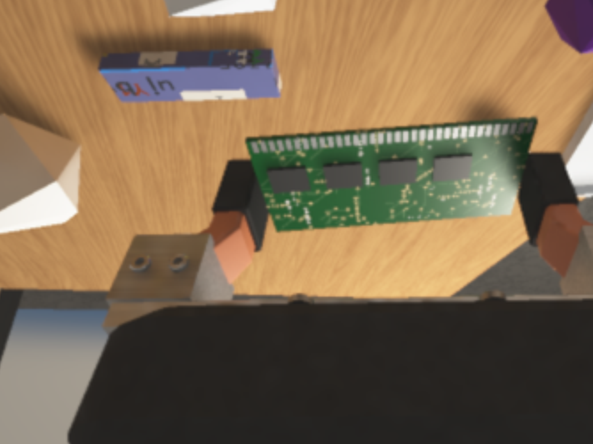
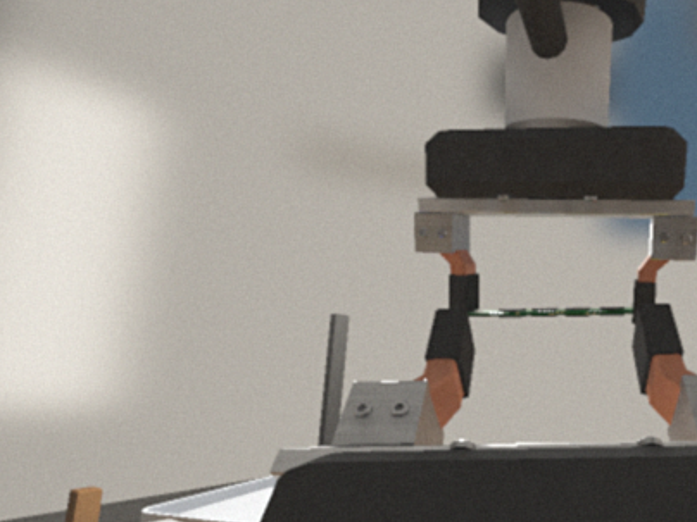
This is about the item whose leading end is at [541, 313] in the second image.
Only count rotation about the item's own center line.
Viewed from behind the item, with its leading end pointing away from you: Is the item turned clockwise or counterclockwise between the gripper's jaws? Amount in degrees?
clockwise, 4 degrees

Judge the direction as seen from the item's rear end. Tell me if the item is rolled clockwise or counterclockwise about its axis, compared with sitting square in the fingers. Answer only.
clockwise

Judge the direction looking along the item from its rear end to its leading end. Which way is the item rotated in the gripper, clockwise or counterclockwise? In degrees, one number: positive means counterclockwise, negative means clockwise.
-4

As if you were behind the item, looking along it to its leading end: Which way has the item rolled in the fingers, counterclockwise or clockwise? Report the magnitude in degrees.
clockwise, 4 degrees
